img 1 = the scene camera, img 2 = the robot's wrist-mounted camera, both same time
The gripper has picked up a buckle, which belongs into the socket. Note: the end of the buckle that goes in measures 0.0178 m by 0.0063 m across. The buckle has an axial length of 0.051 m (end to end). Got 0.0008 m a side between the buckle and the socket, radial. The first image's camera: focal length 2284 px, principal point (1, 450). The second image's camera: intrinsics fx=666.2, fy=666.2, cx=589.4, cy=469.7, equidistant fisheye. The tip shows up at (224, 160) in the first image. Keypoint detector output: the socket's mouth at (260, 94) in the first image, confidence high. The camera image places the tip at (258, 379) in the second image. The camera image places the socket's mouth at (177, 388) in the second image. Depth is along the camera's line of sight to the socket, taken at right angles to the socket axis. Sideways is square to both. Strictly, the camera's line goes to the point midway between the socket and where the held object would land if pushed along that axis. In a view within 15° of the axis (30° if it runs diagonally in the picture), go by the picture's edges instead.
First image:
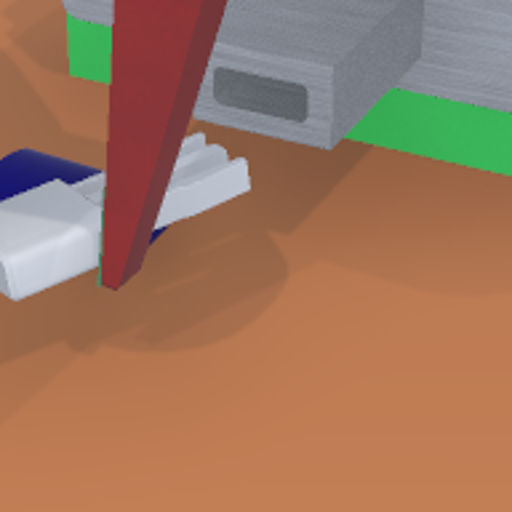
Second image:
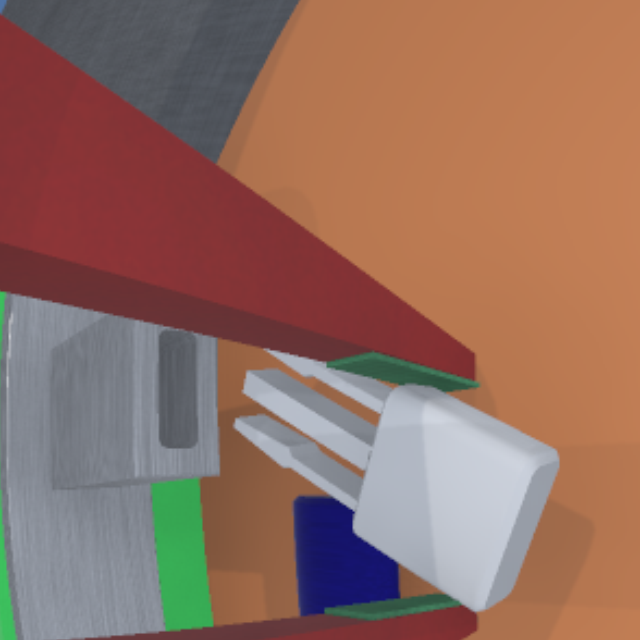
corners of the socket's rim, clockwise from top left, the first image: (213, 65), (308, 86), (307, 124), (213, 102)
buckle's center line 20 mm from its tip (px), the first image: (131, 199)
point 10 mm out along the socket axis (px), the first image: (235, 118)
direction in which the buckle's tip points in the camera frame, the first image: [0.87, -0.39, 0.30]
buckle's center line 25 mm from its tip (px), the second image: (367, 446)
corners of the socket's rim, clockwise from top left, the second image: (159, 328), (197, 333), (198, 447), (159, 448)
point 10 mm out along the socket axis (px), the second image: (209, 378)
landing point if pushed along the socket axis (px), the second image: (211, 392)
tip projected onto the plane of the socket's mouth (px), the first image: (258, 127)
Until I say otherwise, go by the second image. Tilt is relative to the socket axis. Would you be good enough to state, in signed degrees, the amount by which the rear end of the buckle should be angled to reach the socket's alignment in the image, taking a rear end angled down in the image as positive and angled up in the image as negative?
-30°
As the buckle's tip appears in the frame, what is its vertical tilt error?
Tip tilted up
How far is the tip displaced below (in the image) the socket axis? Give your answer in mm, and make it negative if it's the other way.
+2
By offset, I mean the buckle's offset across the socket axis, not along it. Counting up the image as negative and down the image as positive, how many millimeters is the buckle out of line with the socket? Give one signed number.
+2 mm
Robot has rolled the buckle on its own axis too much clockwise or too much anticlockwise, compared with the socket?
anticlockwise
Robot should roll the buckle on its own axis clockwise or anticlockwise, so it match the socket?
clockwise
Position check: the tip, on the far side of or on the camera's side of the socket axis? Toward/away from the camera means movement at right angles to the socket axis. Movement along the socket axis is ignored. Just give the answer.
far side
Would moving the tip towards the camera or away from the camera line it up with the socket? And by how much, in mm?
7 mm towards
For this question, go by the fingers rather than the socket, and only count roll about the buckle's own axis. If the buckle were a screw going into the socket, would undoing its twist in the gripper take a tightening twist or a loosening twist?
It would take a tightening twist of 14 degrees.
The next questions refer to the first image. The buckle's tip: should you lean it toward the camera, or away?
away
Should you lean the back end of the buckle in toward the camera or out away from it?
toward
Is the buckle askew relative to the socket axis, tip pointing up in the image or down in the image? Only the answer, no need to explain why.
down
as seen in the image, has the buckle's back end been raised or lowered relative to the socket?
it's been raised.
